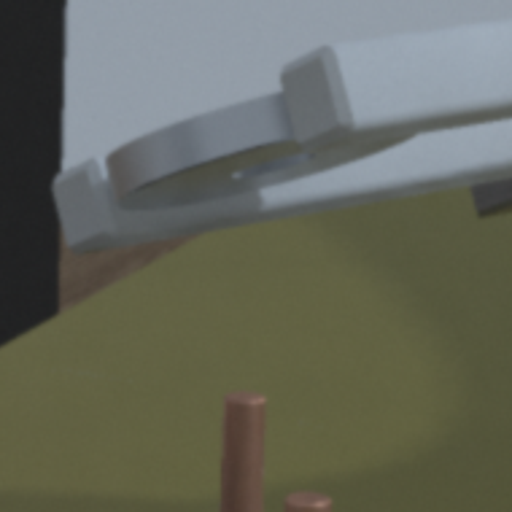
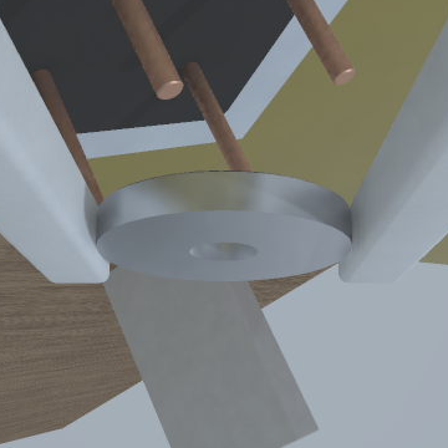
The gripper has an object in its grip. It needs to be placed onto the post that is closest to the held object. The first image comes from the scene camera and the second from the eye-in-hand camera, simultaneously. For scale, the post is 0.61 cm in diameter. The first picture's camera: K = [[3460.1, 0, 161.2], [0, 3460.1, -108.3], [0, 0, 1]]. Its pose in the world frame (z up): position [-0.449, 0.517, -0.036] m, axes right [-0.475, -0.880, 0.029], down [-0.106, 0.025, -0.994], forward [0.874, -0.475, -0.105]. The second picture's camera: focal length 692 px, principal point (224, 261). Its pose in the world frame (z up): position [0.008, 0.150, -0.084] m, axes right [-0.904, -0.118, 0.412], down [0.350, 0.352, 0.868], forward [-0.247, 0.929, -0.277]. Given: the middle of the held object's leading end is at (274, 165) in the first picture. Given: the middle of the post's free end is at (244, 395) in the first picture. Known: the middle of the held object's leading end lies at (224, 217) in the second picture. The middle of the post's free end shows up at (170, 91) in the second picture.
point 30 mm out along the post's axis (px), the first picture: (251, 189)
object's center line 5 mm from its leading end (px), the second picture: (224, 243)
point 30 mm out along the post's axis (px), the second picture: (230, 213)
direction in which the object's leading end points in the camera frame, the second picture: [0.00, -0.97, 0.26]
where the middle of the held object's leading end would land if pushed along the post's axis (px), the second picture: (157, 80)
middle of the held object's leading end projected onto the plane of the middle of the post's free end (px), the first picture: (266, 387)
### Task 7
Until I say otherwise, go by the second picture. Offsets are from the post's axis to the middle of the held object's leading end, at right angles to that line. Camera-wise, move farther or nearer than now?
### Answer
Farther
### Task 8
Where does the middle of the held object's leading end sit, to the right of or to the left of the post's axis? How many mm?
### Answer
1.4 mm left
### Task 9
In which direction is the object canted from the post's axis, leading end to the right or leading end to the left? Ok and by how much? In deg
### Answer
24 degrees right
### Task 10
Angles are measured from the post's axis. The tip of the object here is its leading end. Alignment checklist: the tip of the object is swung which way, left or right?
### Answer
right
